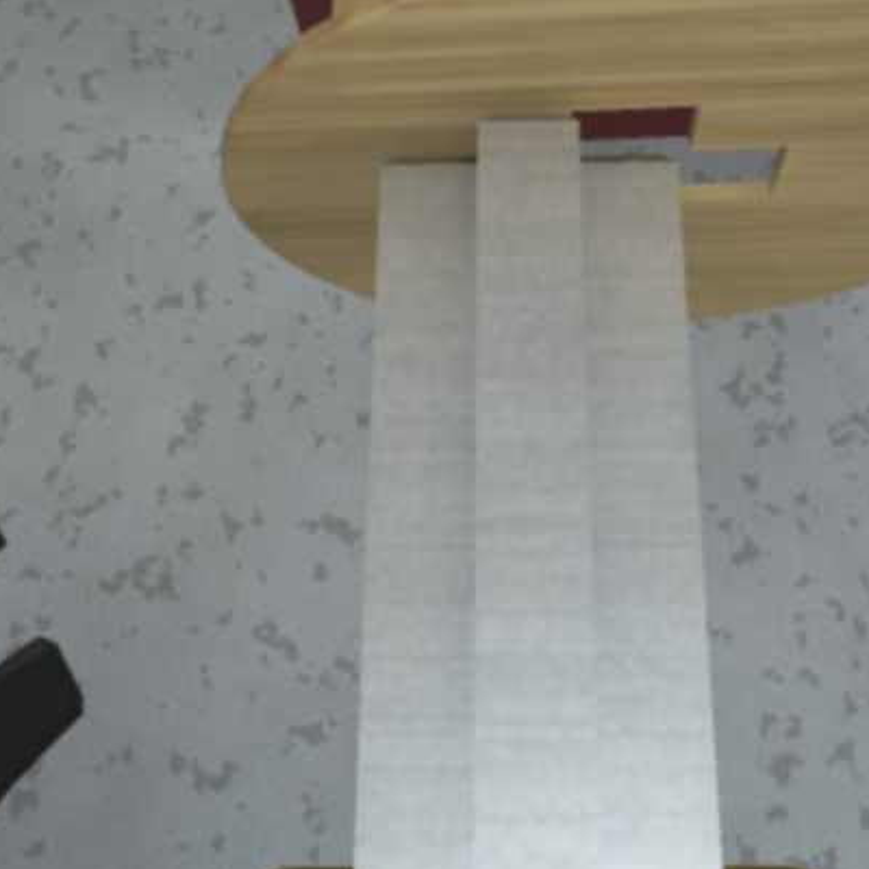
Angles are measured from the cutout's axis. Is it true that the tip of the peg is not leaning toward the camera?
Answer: No
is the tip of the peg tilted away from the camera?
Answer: no
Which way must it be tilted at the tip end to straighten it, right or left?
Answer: left
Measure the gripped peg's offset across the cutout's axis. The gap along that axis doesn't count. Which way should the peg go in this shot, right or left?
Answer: It should go right.
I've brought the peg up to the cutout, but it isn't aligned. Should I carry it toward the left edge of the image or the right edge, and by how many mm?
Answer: The right edge, 8.5 mm
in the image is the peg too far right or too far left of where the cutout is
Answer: too far left
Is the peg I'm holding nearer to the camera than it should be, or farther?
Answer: It's nearer than it should be.
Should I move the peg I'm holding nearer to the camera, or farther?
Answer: I should move it farther.
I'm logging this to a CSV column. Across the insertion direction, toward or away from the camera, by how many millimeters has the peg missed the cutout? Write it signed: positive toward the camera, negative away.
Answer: 5.4
